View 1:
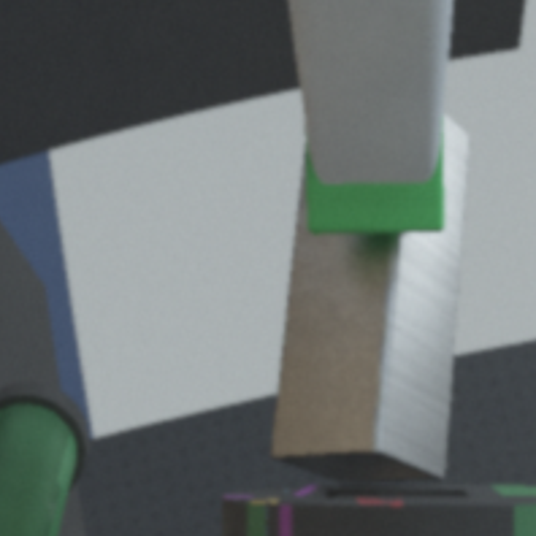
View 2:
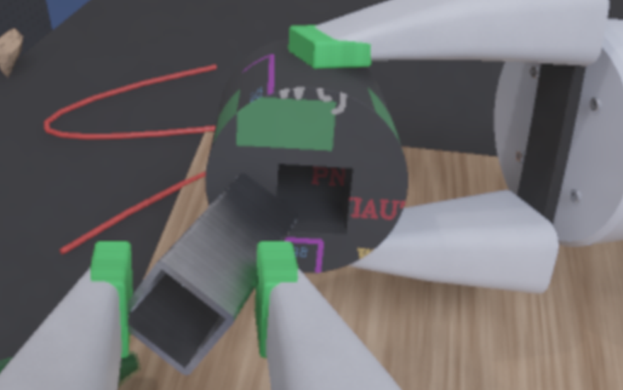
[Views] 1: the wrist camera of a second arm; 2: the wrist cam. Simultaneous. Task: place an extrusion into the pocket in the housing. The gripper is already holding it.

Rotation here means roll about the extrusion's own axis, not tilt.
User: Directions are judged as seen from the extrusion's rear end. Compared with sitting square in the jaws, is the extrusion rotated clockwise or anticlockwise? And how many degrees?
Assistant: clockwise, 32.7 degrees

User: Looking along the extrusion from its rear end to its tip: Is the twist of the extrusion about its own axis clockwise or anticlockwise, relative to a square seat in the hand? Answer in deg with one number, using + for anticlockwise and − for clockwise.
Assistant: -32.7

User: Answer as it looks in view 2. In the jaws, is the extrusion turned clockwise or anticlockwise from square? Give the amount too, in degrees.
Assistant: clockwise, 32.7 degrees

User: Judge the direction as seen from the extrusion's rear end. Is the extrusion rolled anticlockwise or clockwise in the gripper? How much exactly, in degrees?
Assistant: clockwise, 32.7 degrees

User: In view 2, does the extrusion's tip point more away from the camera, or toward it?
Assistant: away
